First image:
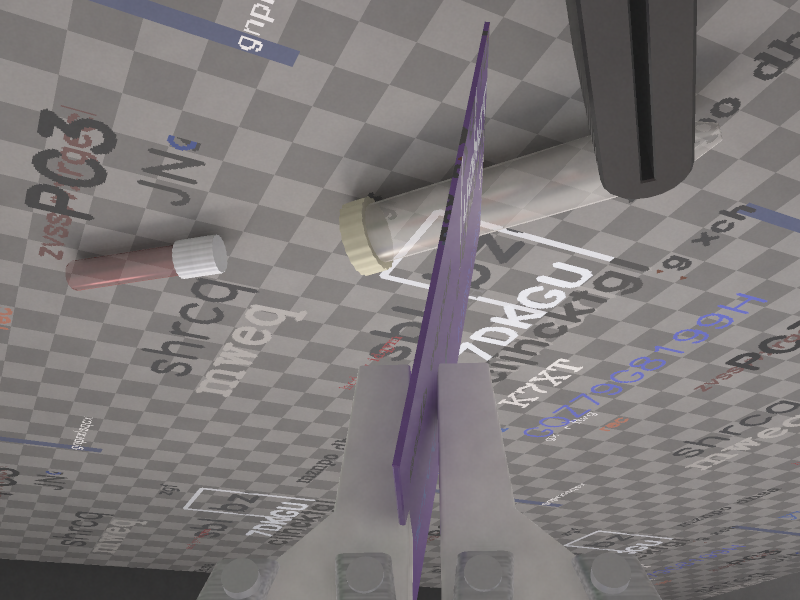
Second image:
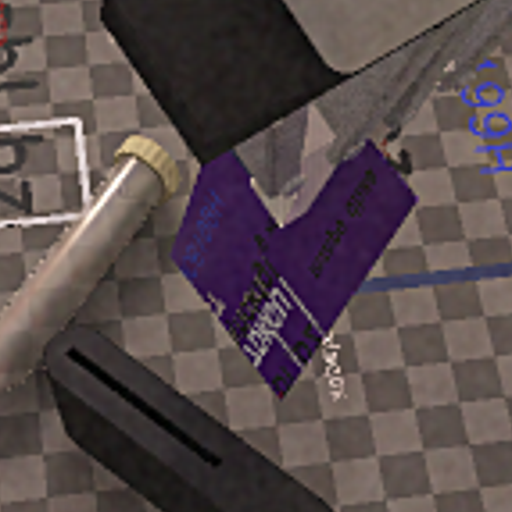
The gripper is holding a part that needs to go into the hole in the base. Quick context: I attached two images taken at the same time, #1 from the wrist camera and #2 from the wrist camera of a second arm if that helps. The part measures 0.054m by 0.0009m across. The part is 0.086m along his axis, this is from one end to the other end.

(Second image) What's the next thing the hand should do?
Swing the part's back end 14° left, pivoting on its tip. Twist it 13° counterclockwise, as seen from its back end. Move the part 24.5 mm left and 21.6 mm to the near side. Then slide it straight in.
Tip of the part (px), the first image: (482,139)
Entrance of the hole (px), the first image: (643,96)
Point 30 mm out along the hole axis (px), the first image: (675,217)
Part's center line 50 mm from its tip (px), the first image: (444,342)
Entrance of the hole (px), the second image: (142,406)
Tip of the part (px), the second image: (225,327)
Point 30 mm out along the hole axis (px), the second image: (135,354)
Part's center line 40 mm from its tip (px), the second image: (268,240)
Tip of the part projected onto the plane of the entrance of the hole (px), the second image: (225,337)
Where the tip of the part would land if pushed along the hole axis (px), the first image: (479,119)
